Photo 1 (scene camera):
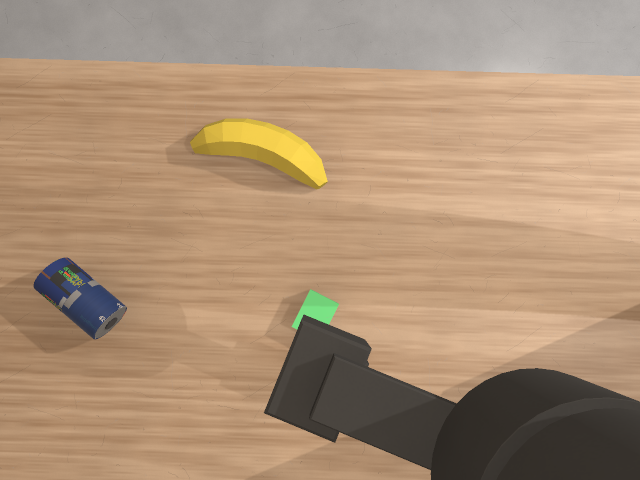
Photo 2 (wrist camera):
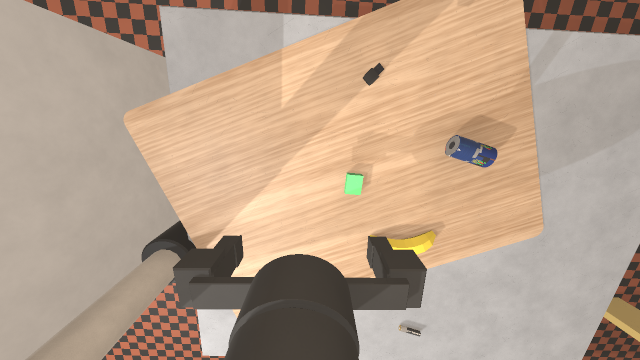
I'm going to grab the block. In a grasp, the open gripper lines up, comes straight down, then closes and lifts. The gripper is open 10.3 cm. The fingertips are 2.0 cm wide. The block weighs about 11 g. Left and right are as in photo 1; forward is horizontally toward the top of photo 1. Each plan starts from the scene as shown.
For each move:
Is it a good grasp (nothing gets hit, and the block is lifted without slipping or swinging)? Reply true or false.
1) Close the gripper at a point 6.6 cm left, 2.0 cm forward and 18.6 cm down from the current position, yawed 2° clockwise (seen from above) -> true
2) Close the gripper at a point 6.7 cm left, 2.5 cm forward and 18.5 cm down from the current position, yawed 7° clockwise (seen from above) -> true
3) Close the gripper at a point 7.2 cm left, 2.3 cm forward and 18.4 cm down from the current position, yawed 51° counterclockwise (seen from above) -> true
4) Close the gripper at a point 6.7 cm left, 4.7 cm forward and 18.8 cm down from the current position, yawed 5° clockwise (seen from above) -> true
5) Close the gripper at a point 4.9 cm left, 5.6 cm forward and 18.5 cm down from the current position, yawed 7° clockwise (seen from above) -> false
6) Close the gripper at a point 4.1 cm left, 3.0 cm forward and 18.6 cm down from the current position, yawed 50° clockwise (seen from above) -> false
